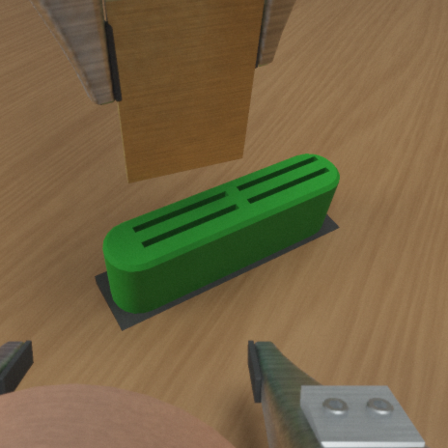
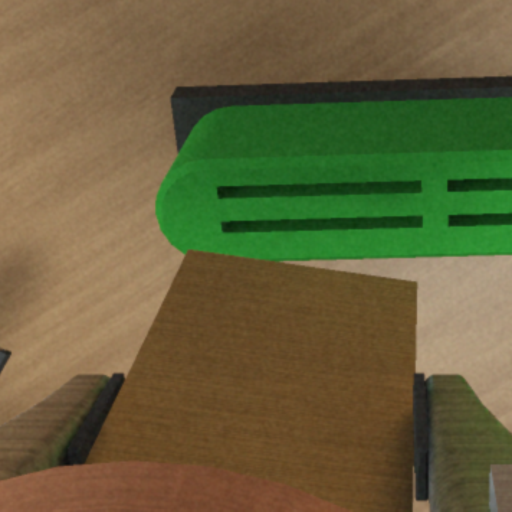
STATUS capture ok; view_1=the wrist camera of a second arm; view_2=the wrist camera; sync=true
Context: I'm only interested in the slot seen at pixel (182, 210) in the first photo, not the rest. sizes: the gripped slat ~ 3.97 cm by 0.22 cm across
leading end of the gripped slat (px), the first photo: [186, 168]
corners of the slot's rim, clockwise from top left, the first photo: [132, 227], [225, 191], [229, 195], [135, 232]
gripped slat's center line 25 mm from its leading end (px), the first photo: [186, 106]
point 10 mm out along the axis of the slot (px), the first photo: [182, 192]
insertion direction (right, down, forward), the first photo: [-0.05, 0.64, 0.76]
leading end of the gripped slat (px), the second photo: [302, 270]
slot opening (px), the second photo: [319, 189]
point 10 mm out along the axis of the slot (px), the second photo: [314, 212]
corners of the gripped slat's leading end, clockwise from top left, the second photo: [188, 248], [417, 281], [415, 291], [187, 259]
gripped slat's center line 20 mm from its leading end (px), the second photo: [286, 337]
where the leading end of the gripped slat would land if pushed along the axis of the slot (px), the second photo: [316, 204]
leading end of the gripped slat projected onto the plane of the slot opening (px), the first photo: [184, 217]
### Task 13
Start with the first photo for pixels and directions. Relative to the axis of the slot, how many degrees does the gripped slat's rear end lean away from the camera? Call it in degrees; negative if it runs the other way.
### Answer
0
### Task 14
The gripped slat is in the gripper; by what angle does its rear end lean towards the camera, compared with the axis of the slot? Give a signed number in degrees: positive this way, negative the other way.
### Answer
0
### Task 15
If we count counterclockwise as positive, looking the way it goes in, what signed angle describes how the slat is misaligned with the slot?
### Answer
-11°
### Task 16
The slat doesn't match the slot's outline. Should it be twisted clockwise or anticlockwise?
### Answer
anticlockwise
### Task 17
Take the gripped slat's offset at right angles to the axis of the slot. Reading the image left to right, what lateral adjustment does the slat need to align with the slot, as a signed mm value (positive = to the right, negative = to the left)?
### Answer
-1.0 mm
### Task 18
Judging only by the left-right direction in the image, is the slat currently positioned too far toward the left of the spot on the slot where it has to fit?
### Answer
No
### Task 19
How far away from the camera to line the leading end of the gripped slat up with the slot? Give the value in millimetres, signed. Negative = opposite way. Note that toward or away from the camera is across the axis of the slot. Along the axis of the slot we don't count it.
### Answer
3.2
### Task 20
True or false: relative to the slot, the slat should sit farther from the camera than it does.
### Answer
True
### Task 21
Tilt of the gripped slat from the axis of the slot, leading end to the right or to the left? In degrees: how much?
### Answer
1° right
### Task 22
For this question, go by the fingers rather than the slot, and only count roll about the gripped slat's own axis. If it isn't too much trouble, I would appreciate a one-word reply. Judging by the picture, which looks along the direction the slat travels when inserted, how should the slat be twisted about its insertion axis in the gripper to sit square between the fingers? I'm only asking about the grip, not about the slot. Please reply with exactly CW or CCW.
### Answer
CCW
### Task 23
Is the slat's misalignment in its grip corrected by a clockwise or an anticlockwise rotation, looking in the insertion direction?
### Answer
Anticlockwise
